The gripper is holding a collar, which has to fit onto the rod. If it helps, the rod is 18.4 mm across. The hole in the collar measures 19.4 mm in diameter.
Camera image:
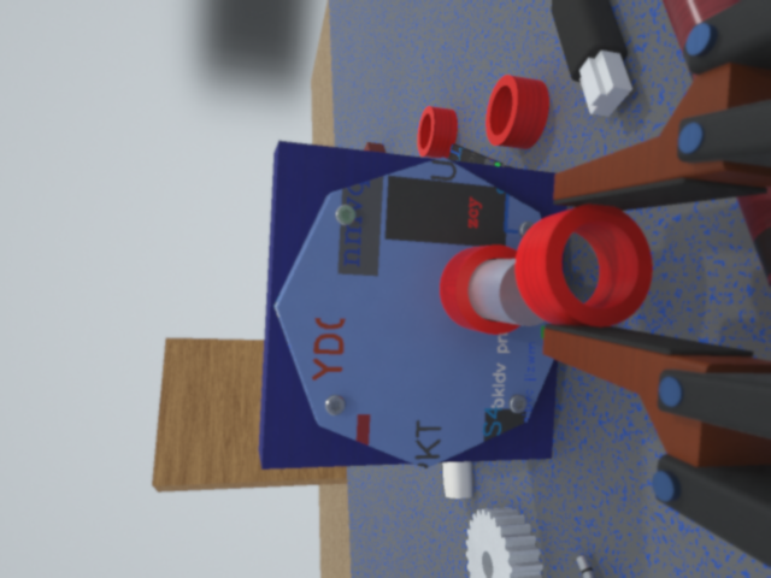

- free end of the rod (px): (530, 292)
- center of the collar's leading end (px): (565, 270)
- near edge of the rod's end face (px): (499, 291)
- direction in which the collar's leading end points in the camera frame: [-0.26, 0.05, 0.96]
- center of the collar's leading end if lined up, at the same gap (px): (564, 294)
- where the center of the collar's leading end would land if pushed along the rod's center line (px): (530, 270)
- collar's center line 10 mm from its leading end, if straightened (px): (590, 270)
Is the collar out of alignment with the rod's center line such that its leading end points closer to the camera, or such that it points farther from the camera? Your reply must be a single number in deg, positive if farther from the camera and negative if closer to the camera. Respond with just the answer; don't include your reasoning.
0
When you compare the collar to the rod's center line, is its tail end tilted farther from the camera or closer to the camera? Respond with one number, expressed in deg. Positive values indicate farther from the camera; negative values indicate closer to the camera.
0
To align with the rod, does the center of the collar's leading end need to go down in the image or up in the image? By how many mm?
down, 6.0 mm
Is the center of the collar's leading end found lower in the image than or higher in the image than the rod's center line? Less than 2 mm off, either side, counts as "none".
higher
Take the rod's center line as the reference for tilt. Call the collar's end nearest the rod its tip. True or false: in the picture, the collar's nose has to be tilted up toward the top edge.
True
